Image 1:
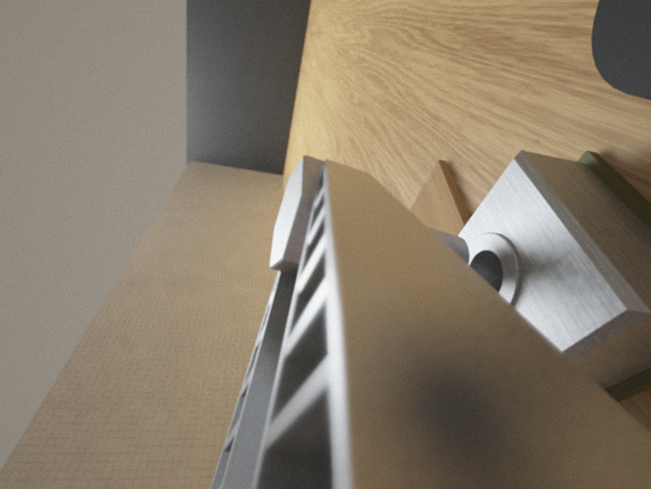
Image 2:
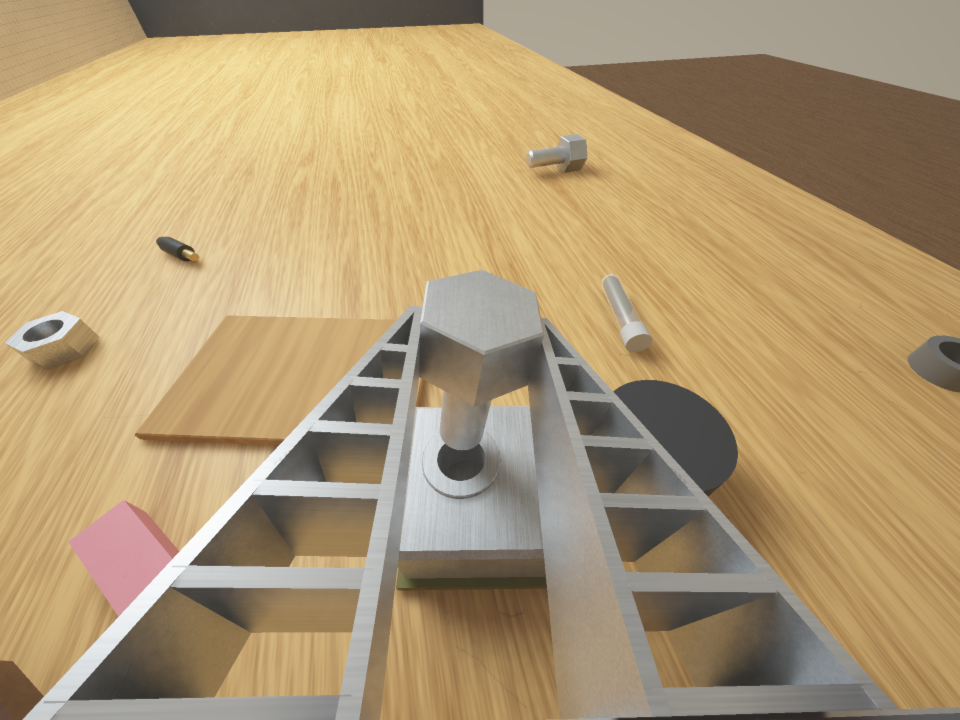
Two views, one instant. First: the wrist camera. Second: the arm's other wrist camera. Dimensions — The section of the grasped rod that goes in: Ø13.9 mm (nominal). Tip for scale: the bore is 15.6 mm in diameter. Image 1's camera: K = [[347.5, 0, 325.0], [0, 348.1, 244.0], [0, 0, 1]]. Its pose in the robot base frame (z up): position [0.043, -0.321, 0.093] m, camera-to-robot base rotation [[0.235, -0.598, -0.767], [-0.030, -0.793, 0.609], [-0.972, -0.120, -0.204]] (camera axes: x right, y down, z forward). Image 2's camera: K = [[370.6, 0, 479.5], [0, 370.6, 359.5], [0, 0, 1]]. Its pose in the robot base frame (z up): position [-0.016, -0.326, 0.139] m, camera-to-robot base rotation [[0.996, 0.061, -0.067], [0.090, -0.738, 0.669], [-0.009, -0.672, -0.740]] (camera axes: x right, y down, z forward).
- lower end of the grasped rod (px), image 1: (457, 260)
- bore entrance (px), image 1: (483, 276)
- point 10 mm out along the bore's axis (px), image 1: (452, 273)
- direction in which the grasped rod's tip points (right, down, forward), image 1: [0.93, 0.24, 0.28]
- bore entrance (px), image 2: (461, 457)
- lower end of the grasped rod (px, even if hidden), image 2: (460, 433)
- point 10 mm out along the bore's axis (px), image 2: (459, 442)
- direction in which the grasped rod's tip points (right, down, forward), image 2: [-0.13, 0.69, 0.71]
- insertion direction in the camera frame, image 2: [0.01, 0.67, 0.74]
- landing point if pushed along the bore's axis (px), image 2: (461, 444)
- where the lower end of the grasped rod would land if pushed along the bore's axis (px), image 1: (477, 263)
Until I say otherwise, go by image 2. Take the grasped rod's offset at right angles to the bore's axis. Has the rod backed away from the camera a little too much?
Yes
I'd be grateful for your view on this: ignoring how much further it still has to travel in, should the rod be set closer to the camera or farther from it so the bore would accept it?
closer
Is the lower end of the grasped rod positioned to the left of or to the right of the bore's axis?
right
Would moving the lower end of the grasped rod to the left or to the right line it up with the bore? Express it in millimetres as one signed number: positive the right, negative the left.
-1
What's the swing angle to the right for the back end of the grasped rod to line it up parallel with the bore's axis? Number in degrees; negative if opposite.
-8
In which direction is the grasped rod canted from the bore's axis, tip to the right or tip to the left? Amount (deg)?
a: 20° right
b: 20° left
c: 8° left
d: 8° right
c
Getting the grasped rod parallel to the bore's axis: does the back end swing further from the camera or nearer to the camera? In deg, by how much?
1° nearer
